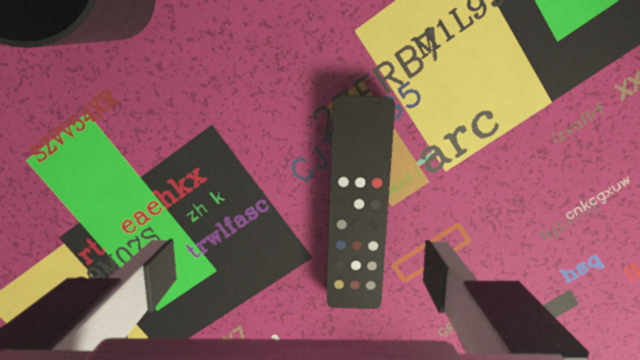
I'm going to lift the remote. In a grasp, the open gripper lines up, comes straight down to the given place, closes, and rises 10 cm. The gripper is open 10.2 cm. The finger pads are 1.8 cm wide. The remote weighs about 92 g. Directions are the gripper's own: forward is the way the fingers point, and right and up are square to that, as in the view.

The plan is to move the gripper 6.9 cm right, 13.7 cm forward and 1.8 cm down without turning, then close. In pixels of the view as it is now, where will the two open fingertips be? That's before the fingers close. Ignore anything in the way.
(334, 205) and (470, 205)

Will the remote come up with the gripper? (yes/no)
no

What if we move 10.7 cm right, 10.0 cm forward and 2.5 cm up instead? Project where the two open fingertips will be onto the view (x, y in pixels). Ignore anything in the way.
(396, 157) and (557, 158)

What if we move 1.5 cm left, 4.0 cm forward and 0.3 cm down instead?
(175, 231) and (375, 233)

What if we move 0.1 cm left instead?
(173, 260) and (420, 261)
